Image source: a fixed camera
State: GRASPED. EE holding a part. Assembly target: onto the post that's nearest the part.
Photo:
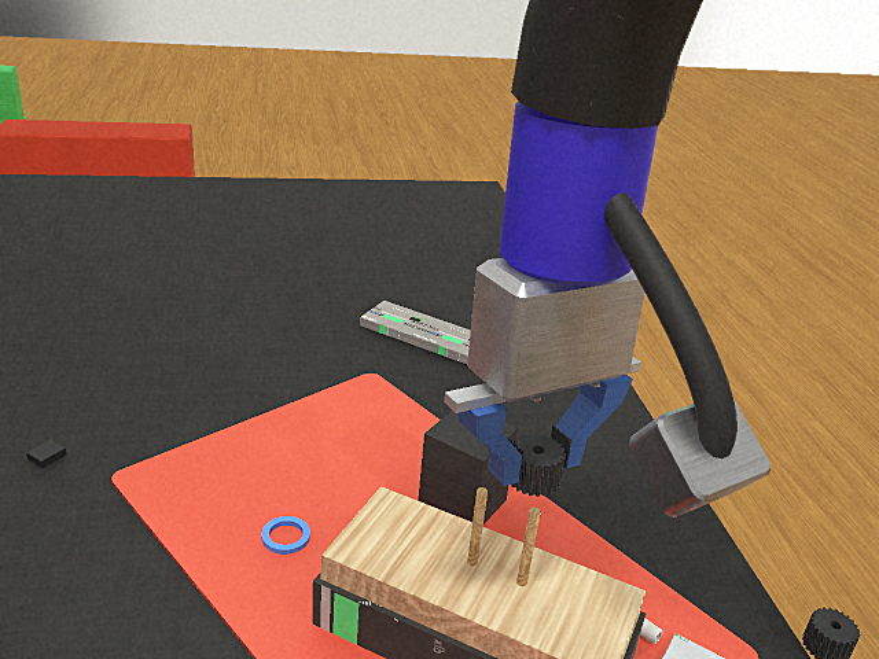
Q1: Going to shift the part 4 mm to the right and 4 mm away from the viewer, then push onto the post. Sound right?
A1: Not yet. That move goes the wrong way. Shift the part 4 mm to the right and 4 mm toward the viewer. Then guide it straight on.
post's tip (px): (535, 511)
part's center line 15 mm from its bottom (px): (537, 455)
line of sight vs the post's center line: 49.2°
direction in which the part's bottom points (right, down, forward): [-0.07, 0.86, 0.51]
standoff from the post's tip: 17 mm
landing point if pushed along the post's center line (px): (529, 504)
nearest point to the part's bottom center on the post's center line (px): (539, 485)
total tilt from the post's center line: 1.2°
